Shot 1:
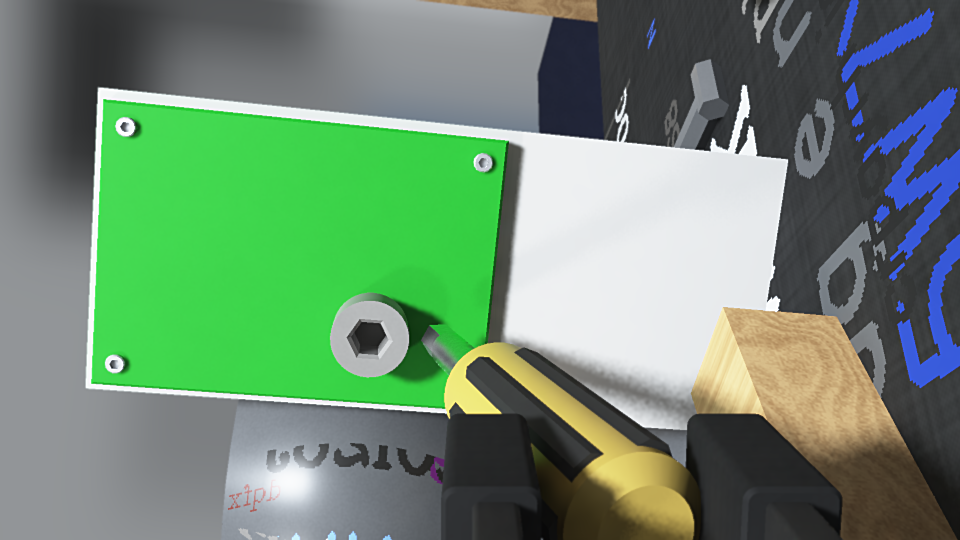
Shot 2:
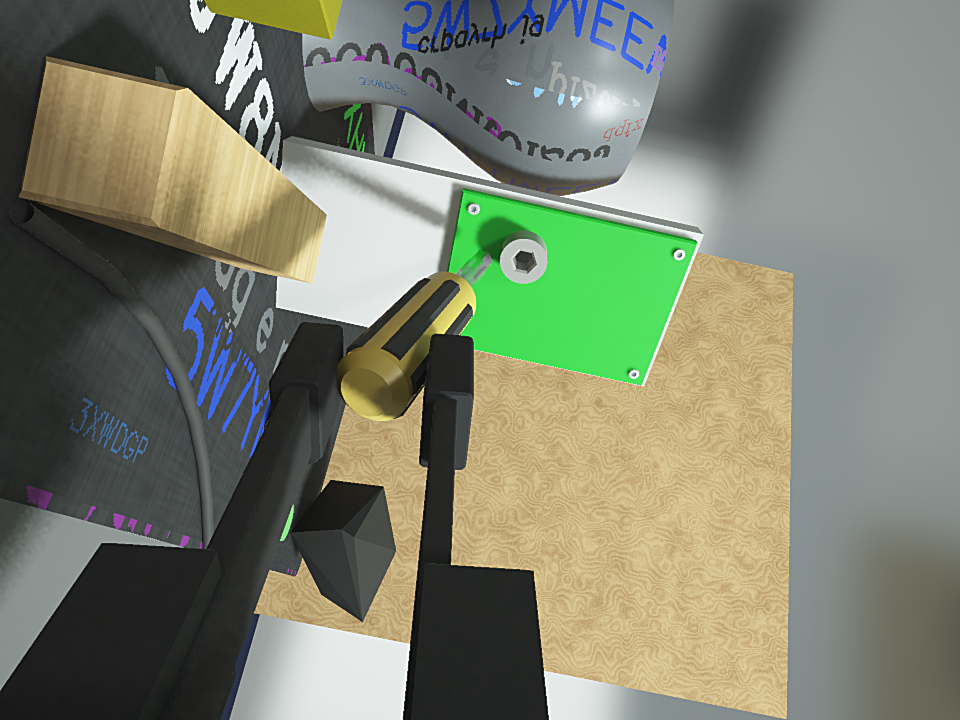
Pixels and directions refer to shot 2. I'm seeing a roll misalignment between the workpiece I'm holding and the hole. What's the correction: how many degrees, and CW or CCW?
6° CW
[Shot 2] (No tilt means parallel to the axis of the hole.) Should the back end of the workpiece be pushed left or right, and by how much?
Right, 11°
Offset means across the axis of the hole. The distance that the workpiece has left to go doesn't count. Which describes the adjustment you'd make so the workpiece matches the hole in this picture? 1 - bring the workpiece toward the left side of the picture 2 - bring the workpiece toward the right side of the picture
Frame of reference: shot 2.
2
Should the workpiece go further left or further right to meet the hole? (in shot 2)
right
